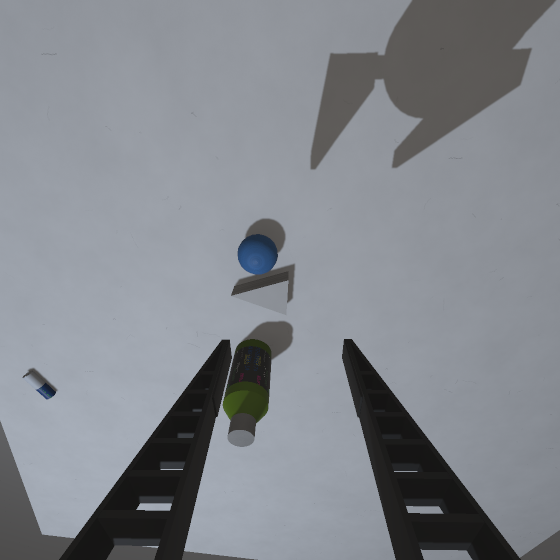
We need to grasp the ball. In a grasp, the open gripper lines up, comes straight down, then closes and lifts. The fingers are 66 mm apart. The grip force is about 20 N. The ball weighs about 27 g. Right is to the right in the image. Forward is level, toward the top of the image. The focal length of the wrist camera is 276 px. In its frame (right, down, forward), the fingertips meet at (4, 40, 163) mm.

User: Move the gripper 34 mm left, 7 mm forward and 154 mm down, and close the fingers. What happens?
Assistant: It's held firmly, and lifts cleanly.
